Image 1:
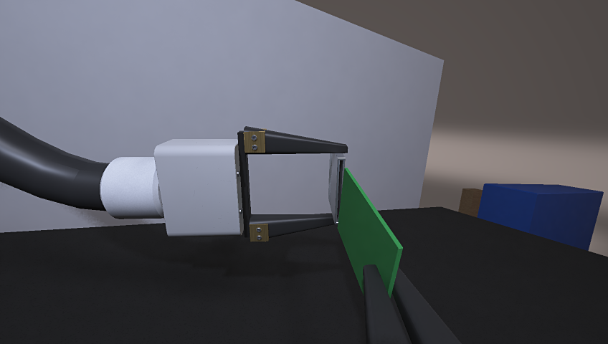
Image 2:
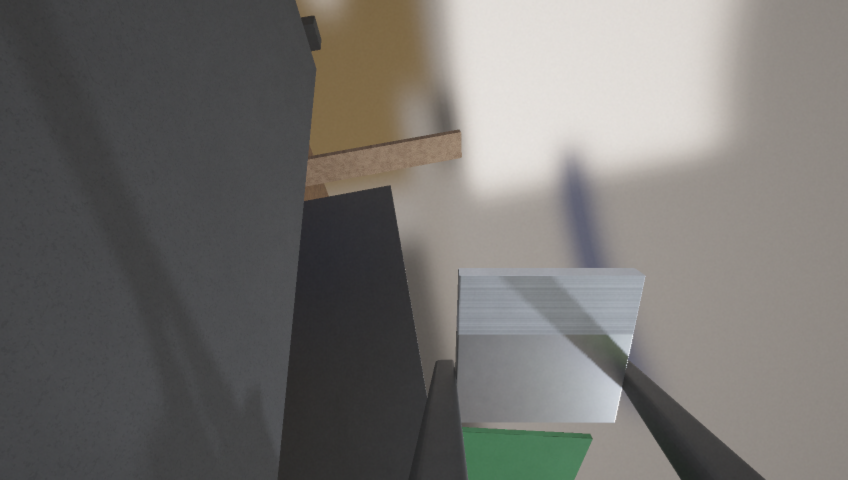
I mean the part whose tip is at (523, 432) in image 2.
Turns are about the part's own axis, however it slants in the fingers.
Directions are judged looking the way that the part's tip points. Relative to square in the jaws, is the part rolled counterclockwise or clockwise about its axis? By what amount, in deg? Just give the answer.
Clockwise, 2°
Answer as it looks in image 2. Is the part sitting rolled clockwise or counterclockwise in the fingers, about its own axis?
Counterclockwise
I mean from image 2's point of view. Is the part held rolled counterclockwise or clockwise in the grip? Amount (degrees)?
Counterclockwise, 2°
